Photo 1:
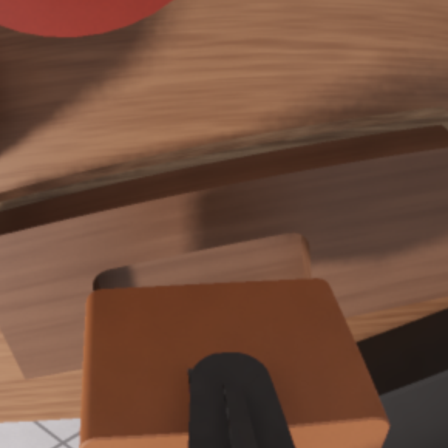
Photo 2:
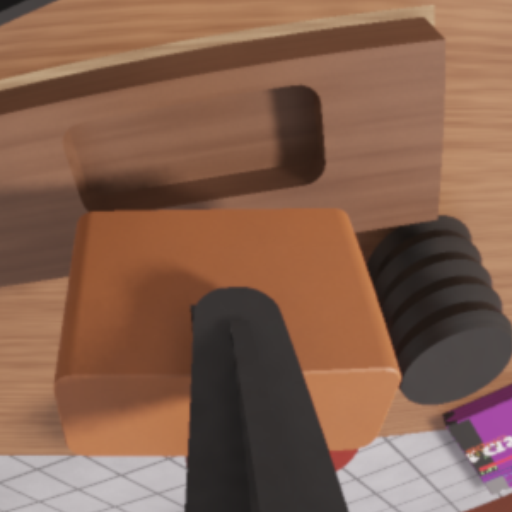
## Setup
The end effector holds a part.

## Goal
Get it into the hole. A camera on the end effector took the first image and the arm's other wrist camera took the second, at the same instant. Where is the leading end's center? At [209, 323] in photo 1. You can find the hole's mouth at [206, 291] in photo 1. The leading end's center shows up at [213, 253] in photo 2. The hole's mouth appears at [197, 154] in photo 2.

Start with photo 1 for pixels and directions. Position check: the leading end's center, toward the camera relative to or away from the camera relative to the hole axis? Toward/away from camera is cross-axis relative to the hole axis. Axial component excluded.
toward
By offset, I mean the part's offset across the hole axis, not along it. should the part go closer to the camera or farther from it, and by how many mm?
farther from the camera, 9 mm
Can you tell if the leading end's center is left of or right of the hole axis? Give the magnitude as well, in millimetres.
left, 1 mm
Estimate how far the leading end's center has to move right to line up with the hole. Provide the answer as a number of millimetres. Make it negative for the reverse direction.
1
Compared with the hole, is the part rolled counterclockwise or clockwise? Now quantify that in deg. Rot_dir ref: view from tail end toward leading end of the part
clockwise, 10.4°
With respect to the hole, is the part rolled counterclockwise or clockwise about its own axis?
clockwise
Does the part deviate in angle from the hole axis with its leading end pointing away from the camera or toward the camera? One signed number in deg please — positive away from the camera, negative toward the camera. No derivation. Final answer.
0.0
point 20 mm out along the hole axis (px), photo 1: [215, 340]
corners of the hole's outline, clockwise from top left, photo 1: [87, 274], [308, 229], [312, 308], [113, 347]
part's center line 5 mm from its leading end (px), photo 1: [212, 337]
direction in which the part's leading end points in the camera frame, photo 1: [-0.02, -0.65, 0.76]
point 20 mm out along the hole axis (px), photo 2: [202, 206]
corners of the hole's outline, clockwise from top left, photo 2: [56, 127], [319, 81], [326, 182], [88, 220]
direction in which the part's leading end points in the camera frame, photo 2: [0.04, -0.66, 0.75]
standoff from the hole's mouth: 24 mm
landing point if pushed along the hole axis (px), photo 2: [206, 187]
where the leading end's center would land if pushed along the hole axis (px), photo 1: [197, 264]
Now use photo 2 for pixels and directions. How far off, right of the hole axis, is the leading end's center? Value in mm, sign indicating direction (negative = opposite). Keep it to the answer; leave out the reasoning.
1
